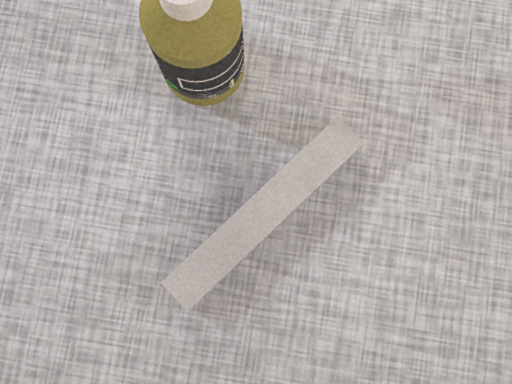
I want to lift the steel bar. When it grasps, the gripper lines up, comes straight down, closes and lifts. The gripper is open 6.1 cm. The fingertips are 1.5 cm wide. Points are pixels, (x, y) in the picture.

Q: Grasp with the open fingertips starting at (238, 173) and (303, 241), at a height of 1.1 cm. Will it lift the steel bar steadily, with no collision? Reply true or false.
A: true
